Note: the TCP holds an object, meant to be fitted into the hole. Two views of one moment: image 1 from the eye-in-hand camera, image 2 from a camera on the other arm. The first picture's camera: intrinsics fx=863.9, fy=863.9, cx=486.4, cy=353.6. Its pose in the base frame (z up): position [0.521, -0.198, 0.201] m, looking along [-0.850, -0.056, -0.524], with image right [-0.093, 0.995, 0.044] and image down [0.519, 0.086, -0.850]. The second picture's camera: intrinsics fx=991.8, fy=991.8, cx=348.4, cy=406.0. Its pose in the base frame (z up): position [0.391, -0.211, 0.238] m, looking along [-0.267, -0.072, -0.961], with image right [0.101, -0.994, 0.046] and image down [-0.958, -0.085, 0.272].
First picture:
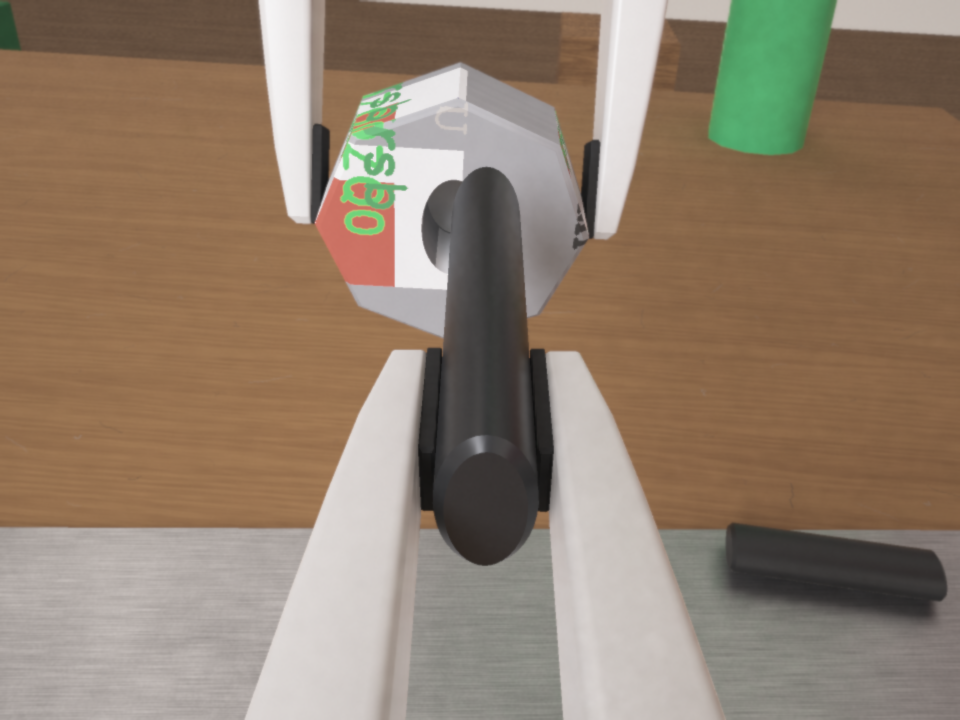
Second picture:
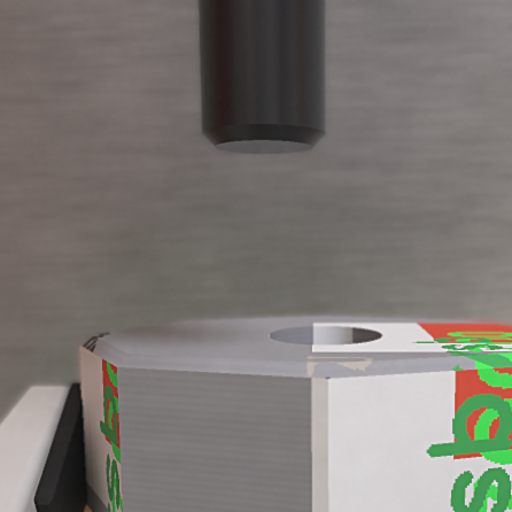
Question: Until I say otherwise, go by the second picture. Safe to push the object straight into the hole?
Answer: No. Roll the object 3 deg clockwise, as seen from its rear end. Shift the object 5.8 mm to the right and 12.3 mm away from the viewer. Then push it straight in.
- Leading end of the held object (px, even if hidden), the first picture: (485, 219)
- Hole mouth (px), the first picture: (452, 228)
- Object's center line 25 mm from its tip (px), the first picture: (485, 303)
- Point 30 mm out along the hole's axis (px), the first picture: (447, 320)
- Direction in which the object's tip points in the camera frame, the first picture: [0.00, -0.60, 0.80]
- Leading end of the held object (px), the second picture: (264, 148)
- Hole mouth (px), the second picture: (325, 334)
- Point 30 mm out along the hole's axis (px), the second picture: (324, 38)
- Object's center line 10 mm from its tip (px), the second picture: (262, 31)
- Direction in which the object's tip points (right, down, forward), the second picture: [0.00, 0.98, 0.18]
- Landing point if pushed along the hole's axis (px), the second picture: (267, 347)
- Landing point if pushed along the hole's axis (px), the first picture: (486, 170)
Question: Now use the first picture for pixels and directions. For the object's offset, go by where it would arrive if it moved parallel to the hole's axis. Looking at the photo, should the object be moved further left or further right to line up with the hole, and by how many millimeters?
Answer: Further left, 5.8 mm
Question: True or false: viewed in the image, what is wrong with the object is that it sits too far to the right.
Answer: True
